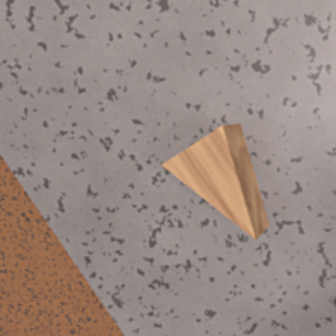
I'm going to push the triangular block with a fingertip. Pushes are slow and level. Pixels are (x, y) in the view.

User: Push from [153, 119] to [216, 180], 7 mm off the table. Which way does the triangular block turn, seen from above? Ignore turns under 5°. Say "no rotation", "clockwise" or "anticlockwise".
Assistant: anticlockwise
